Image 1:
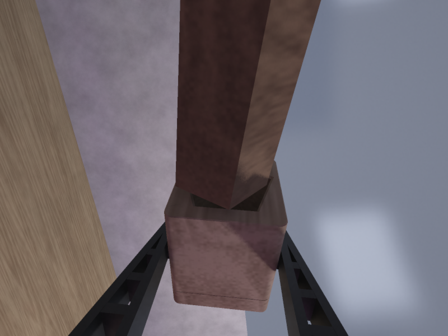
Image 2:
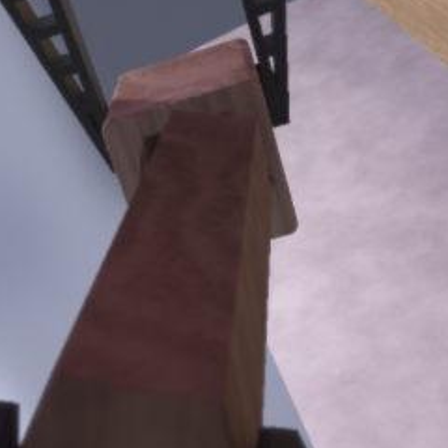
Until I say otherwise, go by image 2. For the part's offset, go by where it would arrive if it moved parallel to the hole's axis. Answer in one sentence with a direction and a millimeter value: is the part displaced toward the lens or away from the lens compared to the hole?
It is displaced 5 mm toward the lens.
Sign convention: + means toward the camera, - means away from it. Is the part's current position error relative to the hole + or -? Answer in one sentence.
The error is +.
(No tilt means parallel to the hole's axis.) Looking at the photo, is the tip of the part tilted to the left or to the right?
To the right.
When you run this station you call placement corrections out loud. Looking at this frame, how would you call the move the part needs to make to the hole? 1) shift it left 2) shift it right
1
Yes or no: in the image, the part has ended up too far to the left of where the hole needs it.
No
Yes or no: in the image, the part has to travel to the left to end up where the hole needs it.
Yes
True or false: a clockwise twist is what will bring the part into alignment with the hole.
False
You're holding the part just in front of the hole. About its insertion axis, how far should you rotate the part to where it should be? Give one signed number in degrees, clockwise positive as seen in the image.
-21.6°
